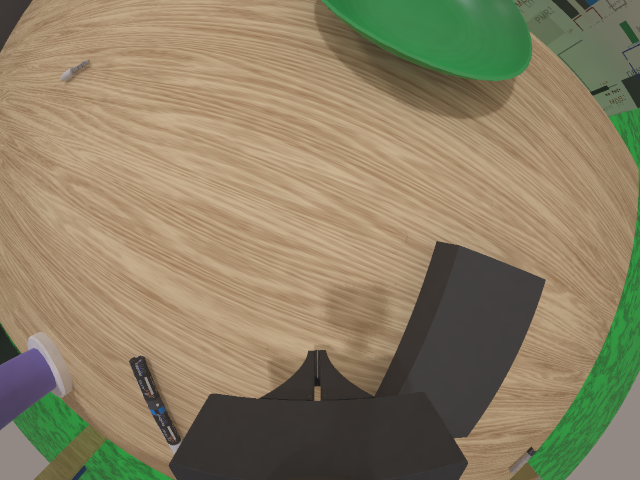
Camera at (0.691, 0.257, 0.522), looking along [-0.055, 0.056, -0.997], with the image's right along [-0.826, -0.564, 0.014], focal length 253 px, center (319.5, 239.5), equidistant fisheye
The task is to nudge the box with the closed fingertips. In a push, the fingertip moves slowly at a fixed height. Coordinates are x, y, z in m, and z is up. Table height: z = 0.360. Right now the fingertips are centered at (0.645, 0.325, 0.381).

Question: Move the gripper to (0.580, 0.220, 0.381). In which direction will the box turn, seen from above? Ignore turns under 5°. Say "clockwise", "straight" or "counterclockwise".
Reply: clockwise
